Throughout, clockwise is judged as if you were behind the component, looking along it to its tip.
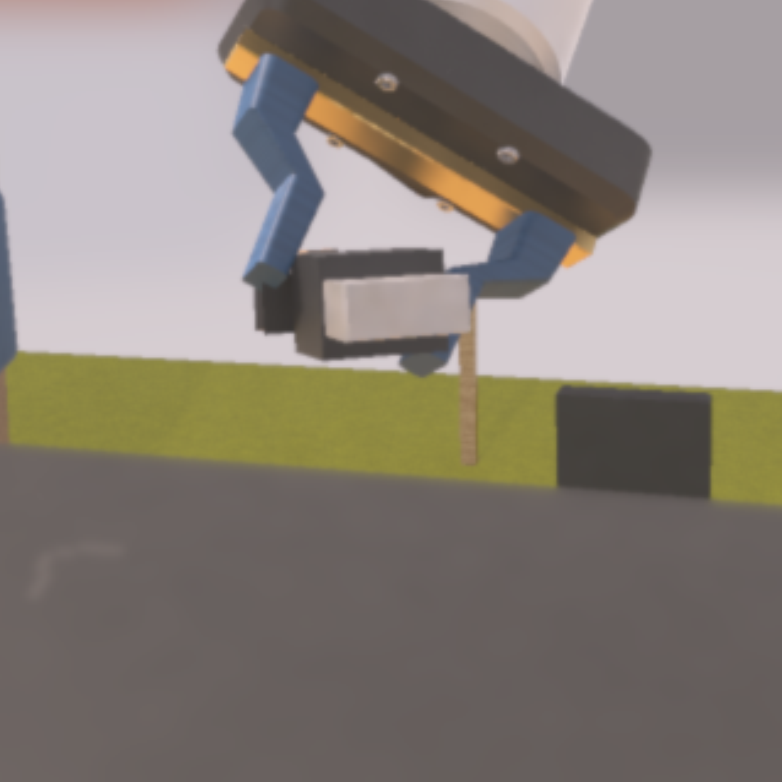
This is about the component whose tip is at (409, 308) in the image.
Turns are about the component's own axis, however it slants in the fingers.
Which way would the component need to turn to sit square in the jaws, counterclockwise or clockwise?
counterclockwise

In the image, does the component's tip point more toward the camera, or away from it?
toward
